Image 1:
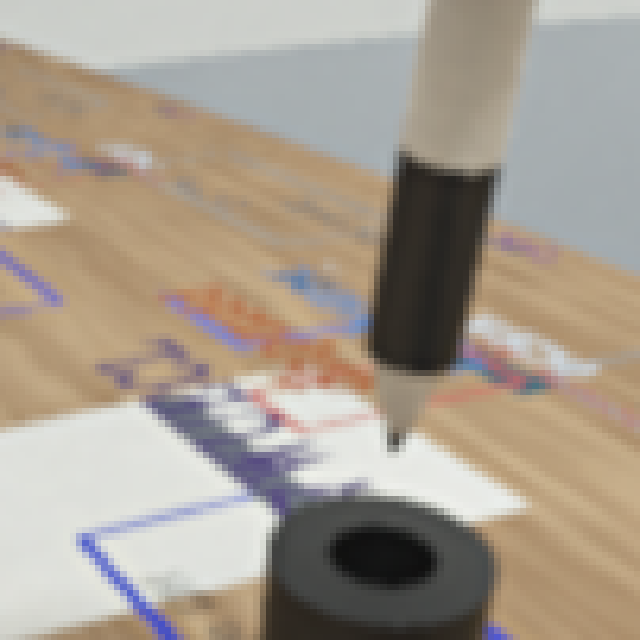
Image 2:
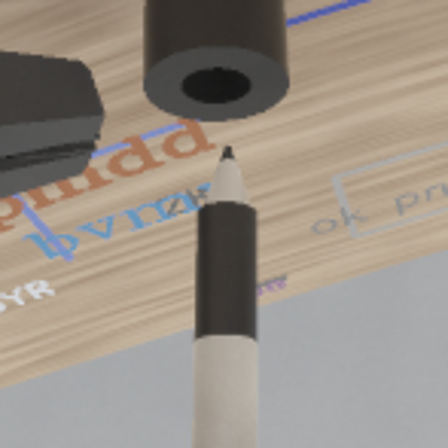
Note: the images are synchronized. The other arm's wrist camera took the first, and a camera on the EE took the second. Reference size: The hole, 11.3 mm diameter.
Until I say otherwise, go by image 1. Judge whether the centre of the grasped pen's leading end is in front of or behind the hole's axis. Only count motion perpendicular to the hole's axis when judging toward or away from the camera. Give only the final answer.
Behind
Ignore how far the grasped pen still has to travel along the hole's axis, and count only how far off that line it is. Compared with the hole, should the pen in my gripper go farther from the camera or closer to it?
It should go closer to the camera.
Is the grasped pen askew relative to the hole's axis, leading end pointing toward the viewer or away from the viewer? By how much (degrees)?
1° away
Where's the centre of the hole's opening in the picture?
(382, 555)
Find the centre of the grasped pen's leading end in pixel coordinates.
(392, 452)
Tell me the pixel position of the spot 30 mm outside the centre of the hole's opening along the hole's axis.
(423, 286)
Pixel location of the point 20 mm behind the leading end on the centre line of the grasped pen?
(427, 270)
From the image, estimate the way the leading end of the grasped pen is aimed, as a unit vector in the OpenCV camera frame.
[-0.22, 0.80, 0.55]
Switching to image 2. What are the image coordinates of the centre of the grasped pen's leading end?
(227, 146)
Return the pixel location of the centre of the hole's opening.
(216, 86)
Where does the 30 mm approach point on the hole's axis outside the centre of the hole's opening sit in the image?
(220, 257)
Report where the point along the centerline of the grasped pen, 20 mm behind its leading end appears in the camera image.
(226, 266)
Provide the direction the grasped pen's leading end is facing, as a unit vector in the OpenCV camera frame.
[0.01, -0.98, 0.22]
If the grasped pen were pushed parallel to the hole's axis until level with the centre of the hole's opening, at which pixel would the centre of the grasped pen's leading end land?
(226, 86)
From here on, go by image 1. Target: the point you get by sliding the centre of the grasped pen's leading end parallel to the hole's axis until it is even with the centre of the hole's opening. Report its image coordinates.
(379, 546)
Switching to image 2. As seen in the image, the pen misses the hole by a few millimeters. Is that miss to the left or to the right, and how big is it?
To the right, 1.6 mm
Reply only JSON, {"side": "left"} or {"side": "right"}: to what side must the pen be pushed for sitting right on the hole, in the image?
{"side": "left"}
